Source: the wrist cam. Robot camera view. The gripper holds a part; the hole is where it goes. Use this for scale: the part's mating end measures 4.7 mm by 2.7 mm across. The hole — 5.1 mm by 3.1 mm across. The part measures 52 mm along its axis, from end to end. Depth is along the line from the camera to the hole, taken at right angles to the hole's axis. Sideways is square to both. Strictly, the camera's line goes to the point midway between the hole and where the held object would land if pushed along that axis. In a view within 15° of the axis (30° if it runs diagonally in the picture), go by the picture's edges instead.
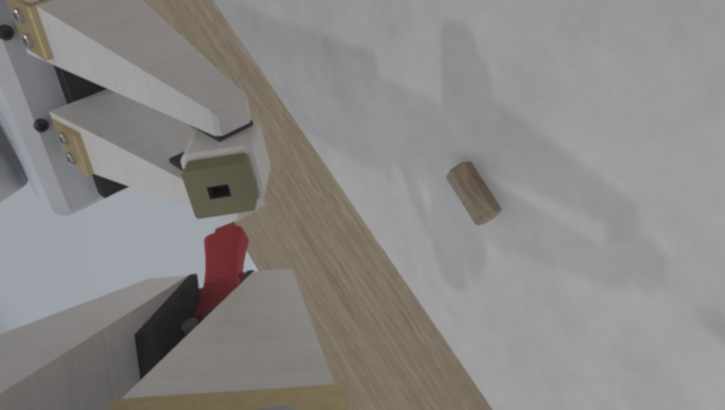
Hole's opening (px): (219, 191)
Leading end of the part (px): (227, 229)
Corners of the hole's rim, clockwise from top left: (207, 187), (227, 184), (230, 195), (210, 198)
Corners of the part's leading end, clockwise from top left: (215, 228), (234, 220), (239, 230), (220, 237)
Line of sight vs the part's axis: 32°
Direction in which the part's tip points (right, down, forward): [-0.14, -0.50, 0.86]
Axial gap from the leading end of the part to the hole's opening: 15.8 mm
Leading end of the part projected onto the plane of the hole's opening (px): (237, 194)
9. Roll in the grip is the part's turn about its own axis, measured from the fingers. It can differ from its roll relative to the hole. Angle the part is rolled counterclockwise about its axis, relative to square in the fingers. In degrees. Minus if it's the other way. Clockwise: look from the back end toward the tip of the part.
16
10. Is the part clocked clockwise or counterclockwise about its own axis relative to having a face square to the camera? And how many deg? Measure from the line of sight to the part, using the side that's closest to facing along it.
Counterclockwise, 29°
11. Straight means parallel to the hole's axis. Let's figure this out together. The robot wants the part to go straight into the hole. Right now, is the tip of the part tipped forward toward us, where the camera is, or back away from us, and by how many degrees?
Back away from us, 3 degrees.
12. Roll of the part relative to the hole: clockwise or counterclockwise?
Counterclockwise
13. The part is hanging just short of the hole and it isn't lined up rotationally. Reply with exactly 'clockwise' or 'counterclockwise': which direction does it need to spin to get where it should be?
clockwise
